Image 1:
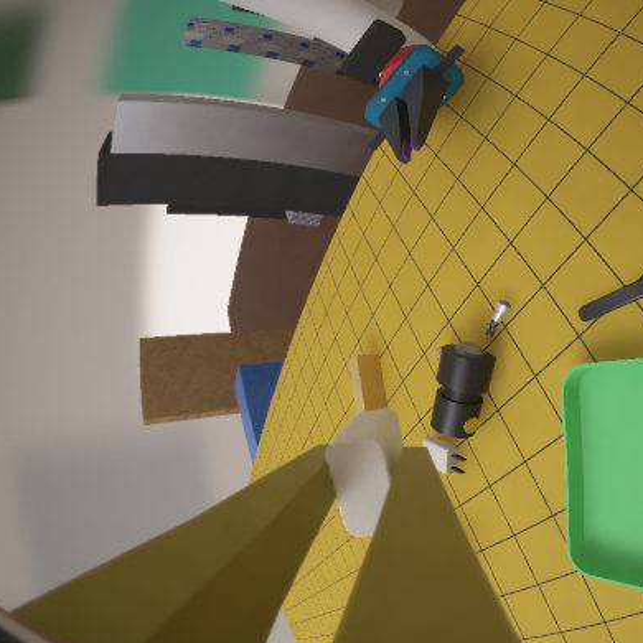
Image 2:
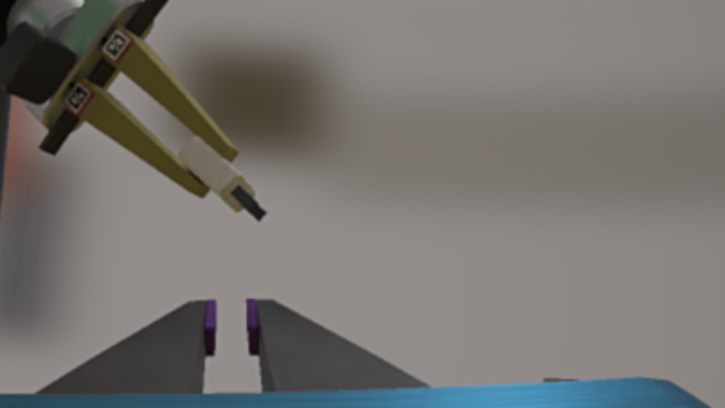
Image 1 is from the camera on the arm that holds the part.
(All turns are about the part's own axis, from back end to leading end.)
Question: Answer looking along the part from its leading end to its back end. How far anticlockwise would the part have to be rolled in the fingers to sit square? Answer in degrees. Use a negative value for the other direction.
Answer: +11.6
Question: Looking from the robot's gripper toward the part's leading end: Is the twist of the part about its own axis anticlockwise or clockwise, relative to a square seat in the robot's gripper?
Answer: Anticlockwise
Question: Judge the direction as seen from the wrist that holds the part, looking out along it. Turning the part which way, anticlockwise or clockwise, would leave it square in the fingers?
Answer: Clockwise
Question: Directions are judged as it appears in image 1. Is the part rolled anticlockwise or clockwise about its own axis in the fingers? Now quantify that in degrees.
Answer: Anticlockwise, 11.6°
